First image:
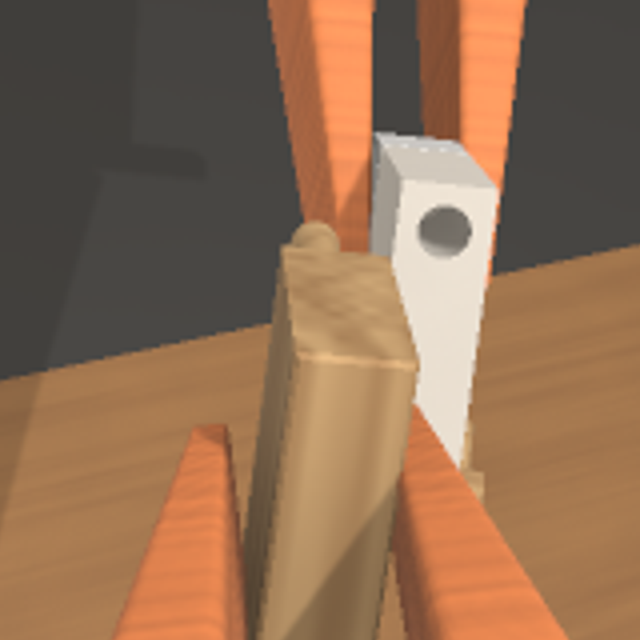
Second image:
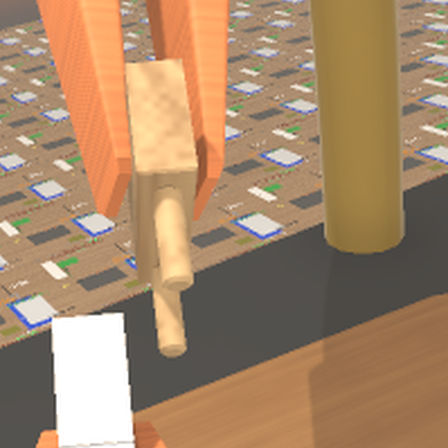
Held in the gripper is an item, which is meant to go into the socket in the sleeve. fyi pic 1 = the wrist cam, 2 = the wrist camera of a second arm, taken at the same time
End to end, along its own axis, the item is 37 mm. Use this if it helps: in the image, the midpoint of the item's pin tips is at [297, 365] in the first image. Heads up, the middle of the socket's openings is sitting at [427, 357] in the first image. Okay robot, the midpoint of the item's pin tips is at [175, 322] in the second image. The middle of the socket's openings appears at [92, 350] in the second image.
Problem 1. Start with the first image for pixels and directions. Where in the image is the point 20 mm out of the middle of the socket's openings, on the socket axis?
[461, 434]
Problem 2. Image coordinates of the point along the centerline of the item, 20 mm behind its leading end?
[310, 473]
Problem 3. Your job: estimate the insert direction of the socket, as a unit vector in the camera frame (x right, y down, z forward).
[-0.09, -0.13, 0.99]
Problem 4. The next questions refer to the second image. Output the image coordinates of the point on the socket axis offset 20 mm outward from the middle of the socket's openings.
[83, 228]
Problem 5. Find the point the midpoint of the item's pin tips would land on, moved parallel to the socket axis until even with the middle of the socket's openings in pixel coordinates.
[178, 344]
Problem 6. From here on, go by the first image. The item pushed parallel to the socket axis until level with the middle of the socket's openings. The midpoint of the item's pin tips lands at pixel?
[295, 353]
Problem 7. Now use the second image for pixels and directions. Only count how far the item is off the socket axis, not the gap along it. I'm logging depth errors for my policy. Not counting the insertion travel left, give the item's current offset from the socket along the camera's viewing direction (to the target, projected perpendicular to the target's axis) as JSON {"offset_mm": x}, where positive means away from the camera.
{"offset_mm": 1}
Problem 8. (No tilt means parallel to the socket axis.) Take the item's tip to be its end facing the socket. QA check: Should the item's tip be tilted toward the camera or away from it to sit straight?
The tip should be tilted 7° away from the camera.
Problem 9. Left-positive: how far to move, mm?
13 mm
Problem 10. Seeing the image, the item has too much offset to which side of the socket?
The right
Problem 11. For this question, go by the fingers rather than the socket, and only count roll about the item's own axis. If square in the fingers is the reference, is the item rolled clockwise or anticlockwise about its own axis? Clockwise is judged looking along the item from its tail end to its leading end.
clockwise
